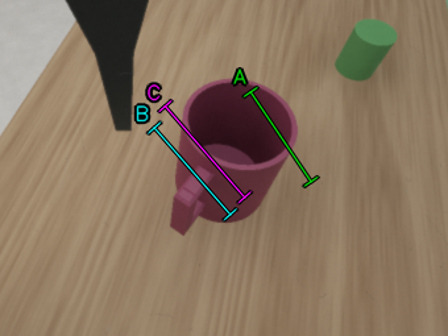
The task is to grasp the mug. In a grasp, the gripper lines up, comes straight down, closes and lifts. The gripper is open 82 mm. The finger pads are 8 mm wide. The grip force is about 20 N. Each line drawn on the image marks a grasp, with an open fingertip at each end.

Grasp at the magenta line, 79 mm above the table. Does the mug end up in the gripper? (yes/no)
no
